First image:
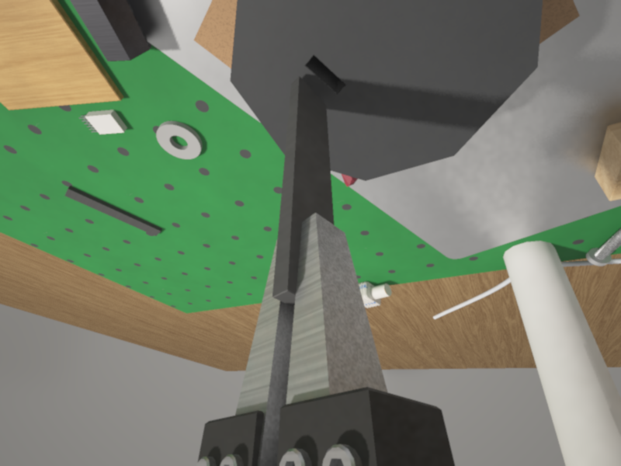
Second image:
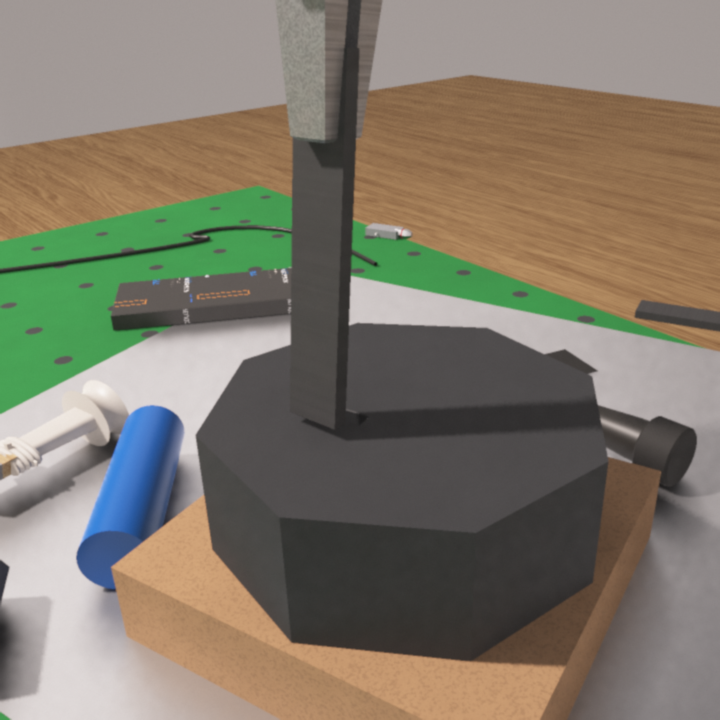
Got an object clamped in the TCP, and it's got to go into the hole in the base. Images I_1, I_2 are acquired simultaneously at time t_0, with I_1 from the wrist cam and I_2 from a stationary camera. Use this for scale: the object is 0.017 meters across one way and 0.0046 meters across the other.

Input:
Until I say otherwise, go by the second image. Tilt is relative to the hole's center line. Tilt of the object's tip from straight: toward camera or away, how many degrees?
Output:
Toward, 6°
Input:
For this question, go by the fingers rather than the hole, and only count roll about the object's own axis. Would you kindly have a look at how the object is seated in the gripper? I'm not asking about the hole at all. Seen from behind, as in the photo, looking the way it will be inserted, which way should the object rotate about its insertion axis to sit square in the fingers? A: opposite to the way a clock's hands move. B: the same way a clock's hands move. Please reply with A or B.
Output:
A
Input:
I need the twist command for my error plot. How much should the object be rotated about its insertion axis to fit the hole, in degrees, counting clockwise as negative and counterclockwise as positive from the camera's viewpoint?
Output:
7°
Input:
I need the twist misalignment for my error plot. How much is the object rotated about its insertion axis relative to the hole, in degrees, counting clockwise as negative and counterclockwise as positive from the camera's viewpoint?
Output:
-7°
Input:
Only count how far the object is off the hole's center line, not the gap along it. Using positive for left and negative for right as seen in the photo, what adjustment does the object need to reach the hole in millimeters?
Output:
-6 mm
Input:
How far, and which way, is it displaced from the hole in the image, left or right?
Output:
6 mm left
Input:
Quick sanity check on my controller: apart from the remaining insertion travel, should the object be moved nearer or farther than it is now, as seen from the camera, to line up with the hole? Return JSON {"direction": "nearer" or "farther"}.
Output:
{"direction": "farther"}
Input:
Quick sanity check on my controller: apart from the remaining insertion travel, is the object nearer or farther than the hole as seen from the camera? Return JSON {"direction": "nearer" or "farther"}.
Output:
{"direction": "nearer"}
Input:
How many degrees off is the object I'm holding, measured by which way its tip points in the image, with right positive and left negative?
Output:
-5°
